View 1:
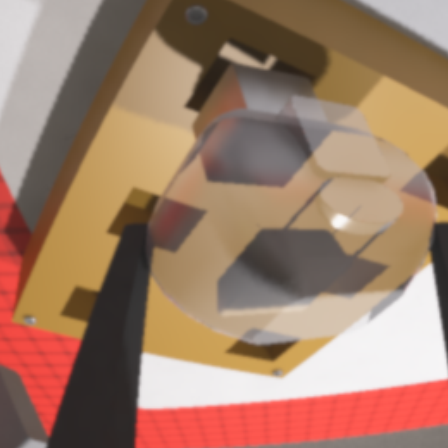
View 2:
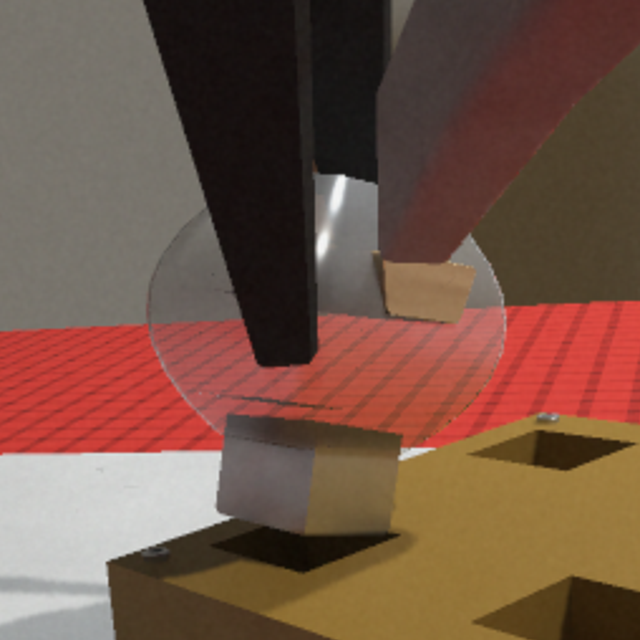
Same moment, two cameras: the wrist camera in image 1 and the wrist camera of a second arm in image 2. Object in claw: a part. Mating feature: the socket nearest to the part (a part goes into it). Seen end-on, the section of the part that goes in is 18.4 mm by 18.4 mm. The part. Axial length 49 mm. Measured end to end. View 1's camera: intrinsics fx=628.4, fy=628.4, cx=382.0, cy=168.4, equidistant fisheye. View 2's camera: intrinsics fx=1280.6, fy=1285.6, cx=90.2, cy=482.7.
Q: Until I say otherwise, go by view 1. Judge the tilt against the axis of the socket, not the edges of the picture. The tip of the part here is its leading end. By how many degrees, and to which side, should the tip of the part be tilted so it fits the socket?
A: 13° to the right
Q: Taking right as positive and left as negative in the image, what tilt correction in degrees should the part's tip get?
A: 13°
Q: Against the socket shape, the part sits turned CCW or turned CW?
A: CCW
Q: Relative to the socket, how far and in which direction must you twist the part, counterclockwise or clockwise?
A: Twist it 2° clockwise.
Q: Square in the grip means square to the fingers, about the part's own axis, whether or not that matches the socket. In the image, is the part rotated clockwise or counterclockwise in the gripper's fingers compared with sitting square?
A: clockwise
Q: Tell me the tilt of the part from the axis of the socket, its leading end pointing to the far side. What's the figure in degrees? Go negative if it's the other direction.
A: -9
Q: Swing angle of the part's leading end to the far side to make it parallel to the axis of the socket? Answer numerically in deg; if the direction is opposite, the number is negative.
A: 9
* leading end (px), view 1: (248, 99)
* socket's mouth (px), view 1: (248, 91)
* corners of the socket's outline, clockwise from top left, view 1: (230, 37), (316, 76), (265, 138), (183, 107)
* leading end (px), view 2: (301, 524)
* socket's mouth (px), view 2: (303, 540)
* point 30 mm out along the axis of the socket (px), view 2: (288, 342)
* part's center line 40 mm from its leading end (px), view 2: (335, 254)
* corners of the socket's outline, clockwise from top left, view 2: (207, 546), (304, 511), (402, 535), (302, 573)
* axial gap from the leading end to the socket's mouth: 3 mm
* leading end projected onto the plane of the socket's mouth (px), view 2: (302, 540)
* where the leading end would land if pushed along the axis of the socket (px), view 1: (248, 91)
